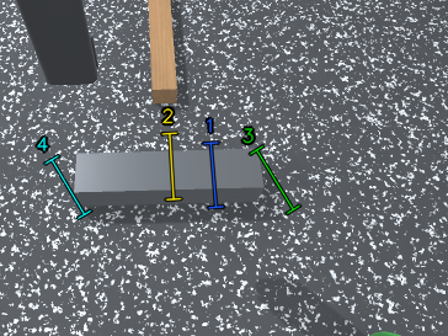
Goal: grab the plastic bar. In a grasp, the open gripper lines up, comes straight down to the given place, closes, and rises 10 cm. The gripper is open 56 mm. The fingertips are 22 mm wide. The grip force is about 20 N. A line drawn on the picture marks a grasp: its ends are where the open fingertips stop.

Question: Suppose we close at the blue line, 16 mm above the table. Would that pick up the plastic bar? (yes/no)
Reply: yes
